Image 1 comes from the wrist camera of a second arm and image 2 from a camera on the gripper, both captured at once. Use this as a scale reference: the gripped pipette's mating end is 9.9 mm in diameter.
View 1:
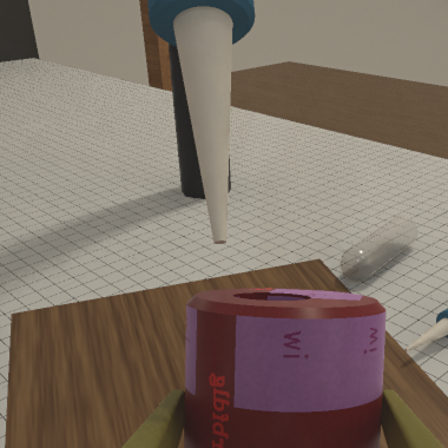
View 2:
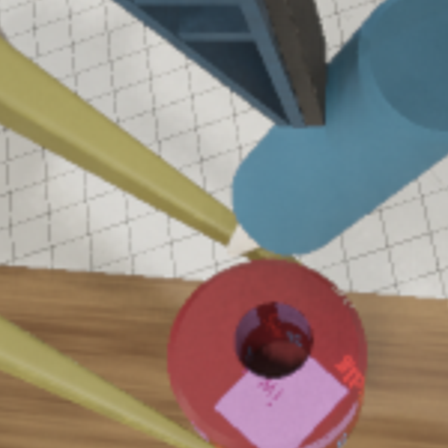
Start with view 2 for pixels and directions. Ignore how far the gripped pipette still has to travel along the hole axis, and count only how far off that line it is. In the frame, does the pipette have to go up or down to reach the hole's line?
It has to go down in the frame.
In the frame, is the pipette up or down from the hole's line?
It's up from the line in the frame.
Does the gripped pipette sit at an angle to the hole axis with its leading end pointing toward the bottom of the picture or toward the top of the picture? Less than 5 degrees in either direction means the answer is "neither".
neither
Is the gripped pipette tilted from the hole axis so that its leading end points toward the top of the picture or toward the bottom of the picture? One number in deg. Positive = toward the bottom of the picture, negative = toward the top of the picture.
-1.6
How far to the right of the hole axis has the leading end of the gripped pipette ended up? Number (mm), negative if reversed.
-7
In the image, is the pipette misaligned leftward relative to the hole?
Yes
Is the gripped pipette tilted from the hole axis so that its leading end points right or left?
left
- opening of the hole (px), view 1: [272, 296]
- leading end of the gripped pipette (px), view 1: [220, 242]
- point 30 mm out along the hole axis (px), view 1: [277, 124]
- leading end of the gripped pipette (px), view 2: [231, 250]
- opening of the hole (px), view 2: [273, 340]
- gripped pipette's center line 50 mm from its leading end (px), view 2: [311, 178]
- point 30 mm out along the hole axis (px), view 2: [264, 304]
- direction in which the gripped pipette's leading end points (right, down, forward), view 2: [-0.38, 0.18, 0.91]
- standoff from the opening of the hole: 9 mm
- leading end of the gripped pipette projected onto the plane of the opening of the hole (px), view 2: [235, 264]
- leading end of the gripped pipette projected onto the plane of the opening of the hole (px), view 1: [218, 303]
